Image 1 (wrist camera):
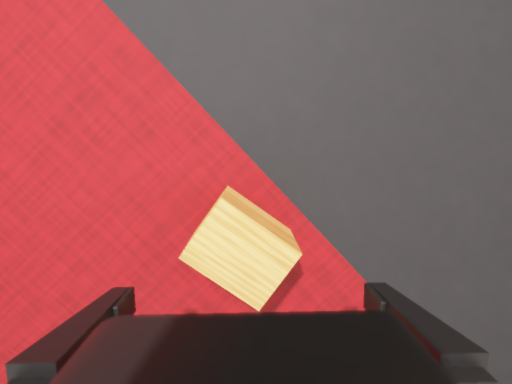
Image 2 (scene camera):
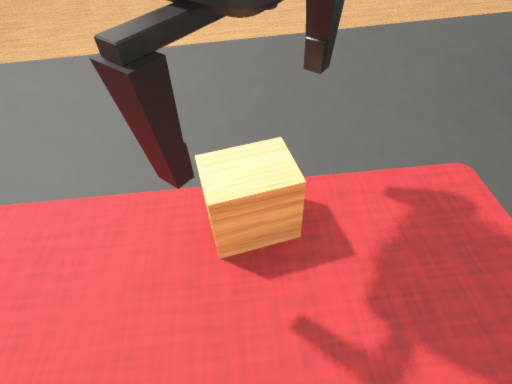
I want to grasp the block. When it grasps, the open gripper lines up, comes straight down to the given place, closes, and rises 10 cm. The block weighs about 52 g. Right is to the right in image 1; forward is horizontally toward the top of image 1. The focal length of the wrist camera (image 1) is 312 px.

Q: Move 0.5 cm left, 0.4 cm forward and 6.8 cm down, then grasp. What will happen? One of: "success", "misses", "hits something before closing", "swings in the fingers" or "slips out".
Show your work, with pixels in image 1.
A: Open fingertips: (166, 238) and (315, 236)
Their height above the table: 1.1 cm
Way in: clear.
The fingers overlap it by 3.6 cm from their tips.
Width at the pads: 6.1 cm
Once gripped, the pads press on it head-on.
Weight: about 52 g
Center of mass: (241, 241), 0.1 cm horizontally from the middle of where it's gripped
The pads can hold that.
Answer: success

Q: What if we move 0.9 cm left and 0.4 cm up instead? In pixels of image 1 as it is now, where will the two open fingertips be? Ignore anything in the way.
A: (109, 303) and (344, 299)

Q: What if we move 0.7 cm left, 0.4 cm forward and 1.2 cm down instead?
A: (128, 276) and (337, 272)
